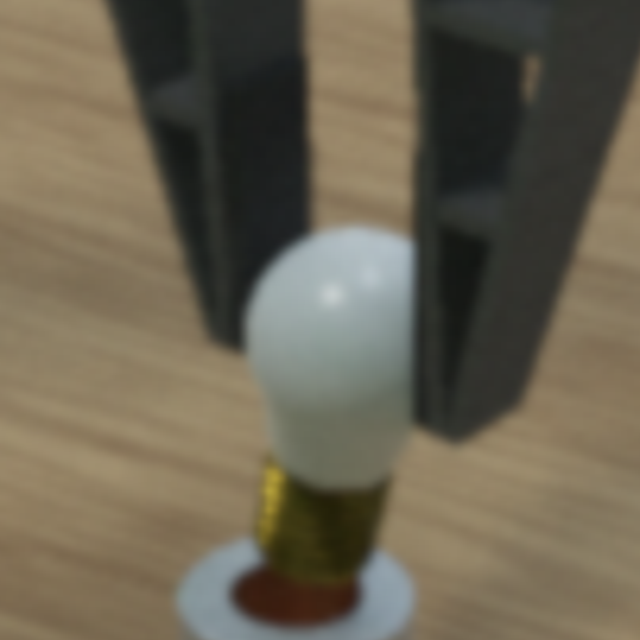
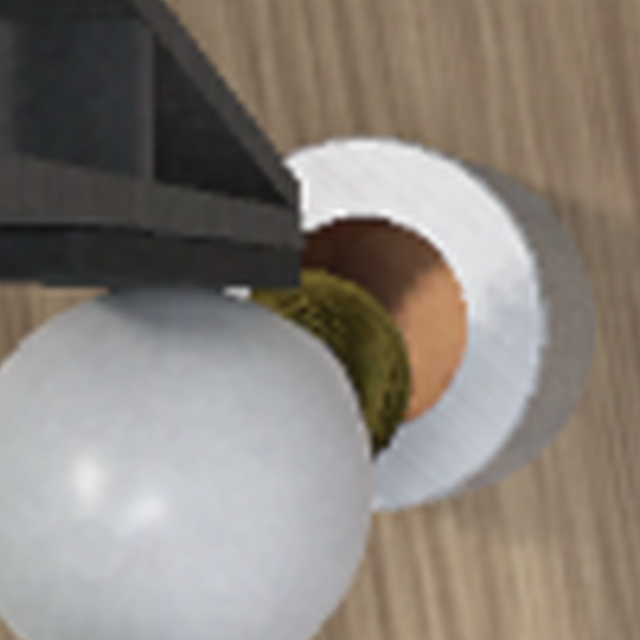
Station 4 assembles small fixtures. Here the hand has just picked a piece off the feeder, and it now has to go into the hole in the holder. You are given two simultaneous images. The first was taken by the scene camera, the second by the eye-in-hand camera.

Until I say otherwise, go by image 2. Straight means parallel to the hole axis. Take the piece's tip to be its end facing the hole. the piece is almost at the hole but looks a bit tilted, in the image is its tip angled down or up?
its tip is angled up.

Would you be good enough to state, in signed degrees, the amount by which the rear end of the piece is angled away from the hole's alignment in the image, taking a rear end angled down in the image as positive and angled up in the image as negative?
+12°

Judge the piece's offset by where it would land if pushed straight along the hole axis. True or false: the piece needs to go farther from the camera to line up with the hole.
False

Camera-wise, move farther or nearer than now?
Nearer

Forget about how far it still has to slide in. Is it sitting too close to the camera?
No

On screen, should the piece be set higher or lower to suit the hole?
higher

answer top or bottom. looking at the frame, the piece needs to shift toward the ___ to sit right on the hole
top
